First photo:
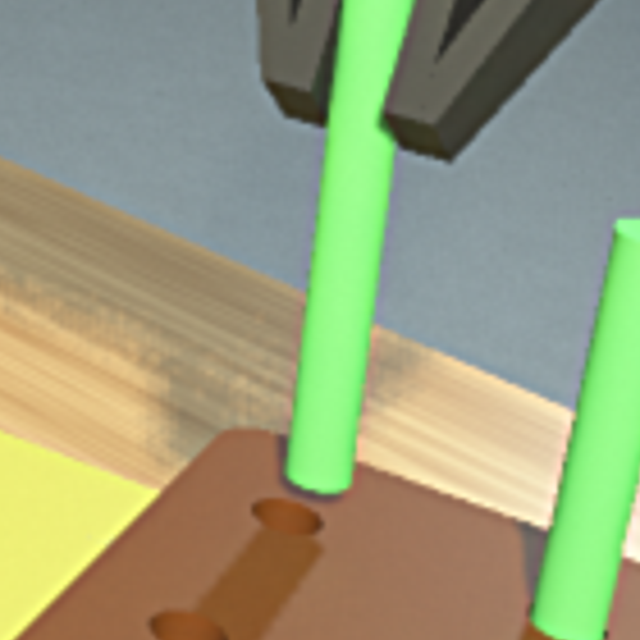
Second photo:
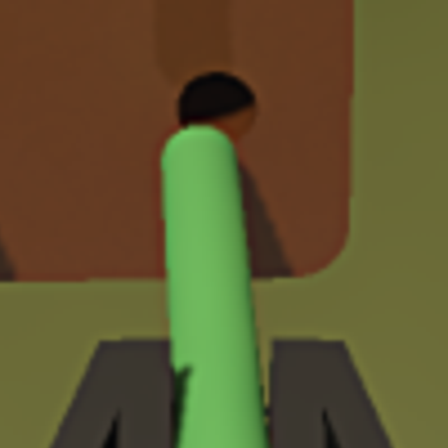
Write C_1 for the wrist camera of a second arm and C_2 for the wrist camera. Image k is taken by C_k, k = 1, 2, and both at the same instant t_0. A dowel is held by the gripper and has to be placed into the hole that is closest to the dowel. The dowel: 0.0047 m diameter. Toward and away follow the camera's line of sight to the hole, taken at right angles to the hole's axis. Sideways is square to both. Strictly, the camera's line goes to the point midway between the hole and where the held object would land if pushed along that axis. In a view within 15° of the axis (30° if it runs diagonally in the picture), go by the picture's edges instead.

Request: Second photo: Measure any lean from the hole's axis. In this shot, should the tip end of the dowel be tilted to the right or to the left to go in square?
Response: It should be tilted to the right.
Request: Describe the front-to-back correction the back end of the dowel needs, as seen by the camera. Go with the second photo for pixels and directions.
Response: Leaning away from the camera
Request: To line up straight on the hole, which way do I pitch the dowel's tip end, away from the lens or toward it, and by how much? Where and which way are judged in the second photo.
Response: Toward the lens, 2°
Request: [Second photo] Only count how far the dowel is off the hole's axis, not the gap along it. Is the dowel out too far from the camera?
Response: Yes
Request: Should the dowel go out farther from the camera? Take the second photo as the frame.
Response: No
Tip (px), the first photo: (318, 475)
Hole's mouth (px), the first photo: (287, 516)
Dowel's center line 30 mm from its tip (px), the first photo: (367, 91)
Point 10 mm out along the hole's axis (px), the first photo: (309, 394)
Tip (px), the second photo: (199, 161)
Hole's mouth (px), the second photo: (216, 109)
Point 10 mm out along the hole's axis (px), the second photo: (216, 182)
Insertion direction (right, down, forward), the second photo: [0.00, -0.56, 0.83]
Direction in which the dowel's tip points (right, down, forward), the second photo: [-0.04, -0.54, 0.84]
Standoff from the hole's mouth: 3 mm
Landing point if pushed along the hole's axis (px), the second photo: (200, 140)
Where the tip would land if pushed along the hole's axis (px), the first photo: (311, 510)
